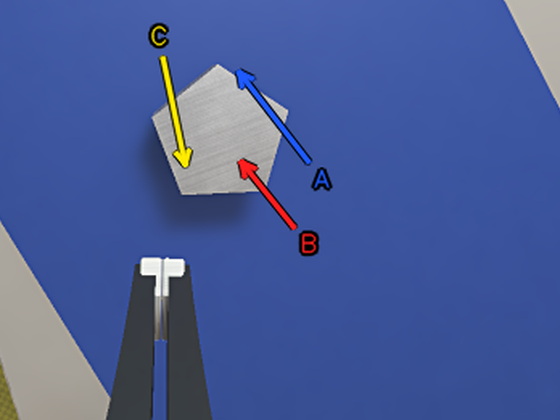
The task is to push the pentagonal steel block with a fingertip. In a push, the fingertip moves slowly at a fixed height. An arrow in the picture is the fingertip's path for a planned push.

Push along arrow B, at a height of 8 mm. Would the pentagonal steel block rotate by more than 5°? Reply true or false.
false

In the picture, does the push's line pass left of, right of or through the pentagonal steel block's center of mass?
Through it

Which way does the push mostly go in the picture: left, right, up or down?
up

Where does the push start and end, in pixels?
From (293, 227) to (241, 162)
